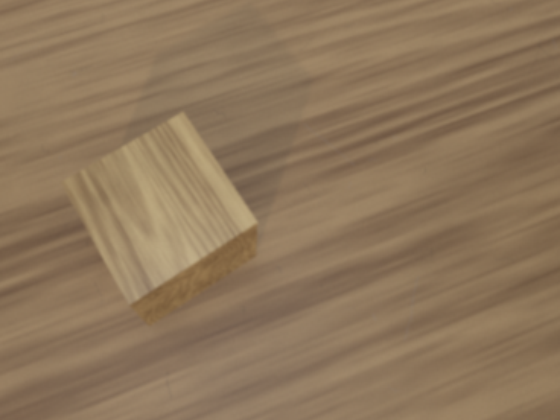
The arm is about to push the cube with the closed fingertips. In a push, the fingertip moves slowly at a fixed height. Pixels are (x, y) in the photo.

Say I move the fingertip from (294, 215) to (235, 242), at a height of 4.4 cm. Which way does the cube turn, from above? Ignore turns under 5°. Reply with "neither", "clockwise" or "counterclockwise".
clockwise
